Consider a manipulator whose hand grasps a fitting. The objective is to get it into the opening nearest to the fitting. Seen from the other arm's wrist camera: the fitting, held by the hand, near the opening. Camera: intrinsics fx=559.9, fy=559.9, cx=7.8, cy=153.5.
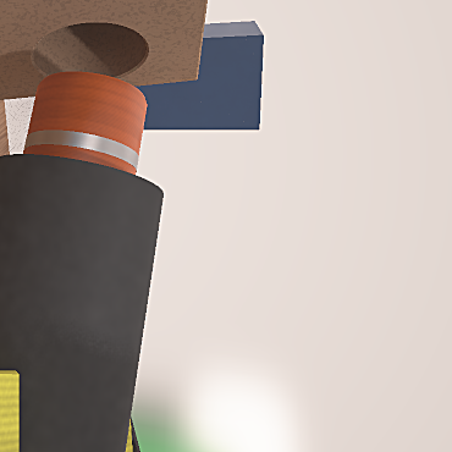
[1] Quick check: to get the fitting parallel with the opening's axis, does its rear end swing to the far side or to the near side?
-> Near side

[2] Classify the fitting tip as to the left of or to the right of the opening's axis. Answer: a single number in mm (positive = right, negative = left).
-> +0.3

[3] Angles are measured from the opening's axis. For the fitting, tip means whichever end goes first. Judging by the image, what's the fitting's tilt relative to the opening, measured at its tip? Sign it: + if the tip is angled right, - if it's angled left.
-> 12.4°

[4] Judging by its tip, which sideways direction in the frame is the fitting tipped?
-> Right

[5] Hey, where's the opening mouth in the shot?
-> (89, 56)

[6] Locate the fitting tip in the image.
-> (91, 93)

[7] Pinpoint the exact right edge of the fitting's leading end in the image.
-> (144, 101)

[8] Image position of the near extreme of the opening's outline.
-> (87, 24)

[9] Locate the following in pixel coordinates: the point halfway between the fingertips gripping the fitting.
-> (43, 372)

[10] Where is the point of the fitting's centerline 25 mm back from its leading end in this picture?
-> (72, 197)

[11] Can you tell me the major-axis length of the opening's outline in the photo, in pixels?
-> 114

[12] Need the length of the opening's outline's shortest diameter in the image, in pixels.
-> 59

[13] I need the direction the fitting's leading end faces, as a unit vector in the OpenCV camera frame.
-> [0.21, -0.95, 0.23]

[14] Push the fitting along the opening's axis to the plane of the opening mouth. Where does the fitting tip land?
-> (90, 56)

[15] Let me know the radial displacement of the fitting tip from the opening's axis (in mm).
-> 0.3
